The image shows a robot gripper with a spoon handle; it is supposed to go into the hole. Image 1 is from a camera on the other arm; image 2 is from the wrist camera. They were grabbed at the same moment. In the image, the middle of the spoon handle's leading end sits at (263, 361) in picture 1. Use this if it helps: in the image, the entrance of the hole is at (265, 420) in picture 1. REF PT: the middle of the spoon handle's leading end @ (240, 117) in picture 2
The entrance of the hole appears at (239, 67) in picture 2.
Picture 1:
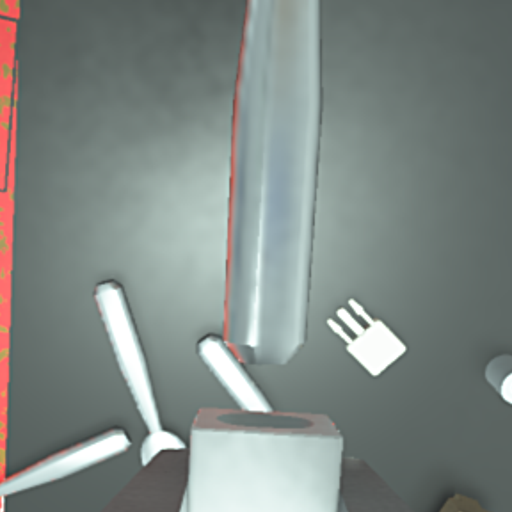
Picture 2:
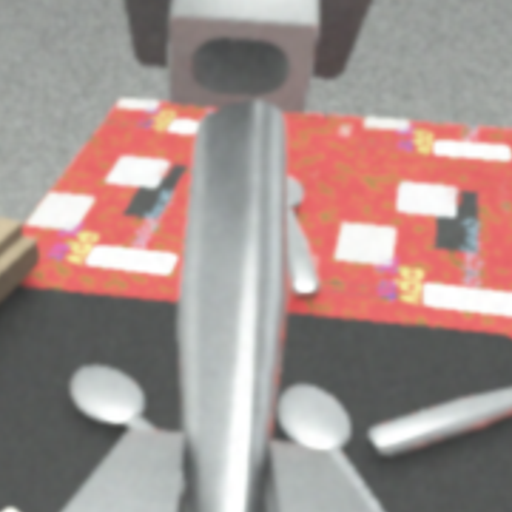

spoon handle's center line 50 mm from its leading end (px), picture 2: (231, 326)
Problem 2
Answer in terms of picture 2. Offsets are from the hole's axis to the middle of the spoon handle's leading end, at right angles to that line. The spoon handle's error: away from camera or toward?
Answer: Away from the camera.
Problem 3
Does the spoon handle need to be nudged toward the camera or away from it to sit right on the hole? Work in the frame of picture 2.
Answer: Toward it
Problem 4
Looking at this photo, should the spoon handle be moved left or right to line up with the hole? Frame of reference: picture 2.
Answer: It should be moved left.
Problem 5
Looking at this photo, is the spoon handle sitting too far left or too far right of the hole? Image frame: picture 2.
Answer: It's sitting too far right.
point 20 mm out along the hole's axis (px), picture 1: (271, 313)
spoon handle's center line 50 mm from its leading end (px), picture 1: (279, 78)
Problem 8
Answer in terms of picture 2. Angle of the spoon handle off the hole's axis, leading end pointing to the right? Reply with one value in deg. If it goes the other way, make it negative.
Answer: 0
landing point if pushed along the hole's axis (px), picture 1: (260, 418)
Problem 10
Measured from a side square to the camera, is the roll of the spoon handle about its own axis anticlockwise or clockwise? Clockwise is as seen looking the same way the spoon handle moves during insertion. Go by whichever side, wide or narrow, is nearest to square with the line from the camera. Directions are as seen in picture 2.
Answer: anticlockwise
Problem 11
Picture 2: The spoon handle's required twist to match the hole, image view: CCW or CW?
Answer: CW
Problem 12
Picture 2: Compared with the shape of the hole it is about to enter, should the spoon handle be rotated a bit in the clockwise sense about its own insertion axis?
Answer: Yes
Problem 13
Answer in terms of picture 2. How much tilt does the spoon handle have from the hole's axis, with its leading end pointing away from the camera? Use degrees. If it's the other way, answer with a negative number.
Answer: +6
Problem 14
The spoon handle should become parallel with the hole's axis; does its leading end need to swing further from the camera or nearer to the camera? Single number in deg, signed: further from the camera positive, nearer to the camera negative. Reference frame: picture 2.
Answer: -6
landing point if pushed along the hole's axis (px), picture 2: (243, 77)
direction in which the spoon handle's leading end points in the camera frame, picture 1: [-0.04, 0.98, 0.19]
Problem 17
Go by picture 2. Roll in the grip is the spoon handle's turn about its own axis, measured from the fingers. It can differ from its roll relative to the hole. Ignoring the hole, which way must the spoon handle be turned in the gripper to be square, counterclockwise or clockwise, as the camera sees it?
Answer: It must be turned clockwise in the gripper.
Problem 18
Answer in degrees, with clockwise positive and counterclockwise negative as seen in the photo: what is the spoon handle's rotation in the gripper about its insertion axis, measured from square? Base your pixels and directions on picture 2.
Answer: -23°
